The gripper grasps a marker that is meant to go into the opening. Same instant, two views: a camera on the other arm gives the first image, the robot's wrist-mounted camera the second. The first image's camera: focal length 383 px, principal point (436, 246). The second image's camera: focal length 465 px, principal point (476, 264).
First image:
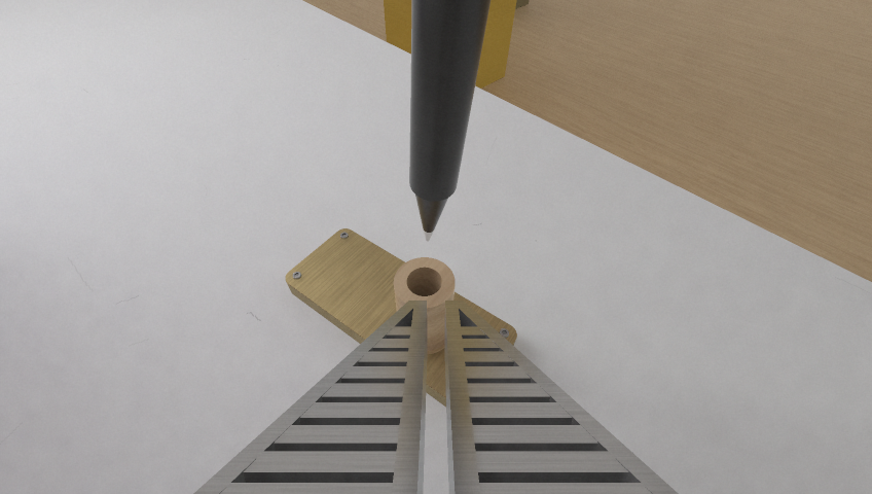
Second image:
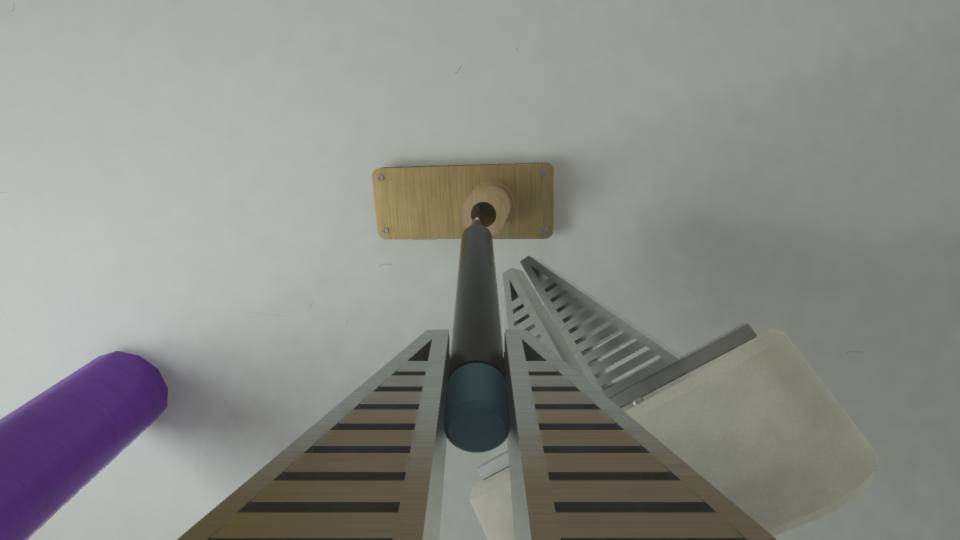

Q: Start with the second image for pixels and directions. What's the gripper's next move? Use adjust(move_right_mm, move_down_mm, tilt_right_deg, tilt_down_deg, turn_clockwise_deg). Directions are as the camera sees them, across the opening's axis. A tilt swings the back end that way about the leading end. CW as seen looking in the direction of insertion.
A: adjust(0.1, 1.9, -9, -6, 0)
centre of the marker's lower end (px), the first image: (427, 239)
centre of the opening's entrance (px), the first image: (424, 281)
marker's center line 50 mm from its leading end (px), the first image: (439, 121)
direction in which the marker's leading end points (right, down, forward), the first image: [-0.07, 0.50, 0.86]
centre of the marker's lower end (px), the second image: (476, 218)
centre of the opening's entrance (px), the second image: (483, 214)
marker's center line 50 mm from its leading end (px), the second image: (476, 257)
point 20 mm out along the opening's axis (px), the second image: (477, 221)
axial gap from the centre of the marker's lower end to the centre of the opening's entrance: 22 mm
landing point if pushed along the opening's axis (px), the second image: (483, 211)
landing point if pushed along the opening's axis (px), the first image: (427, 278)
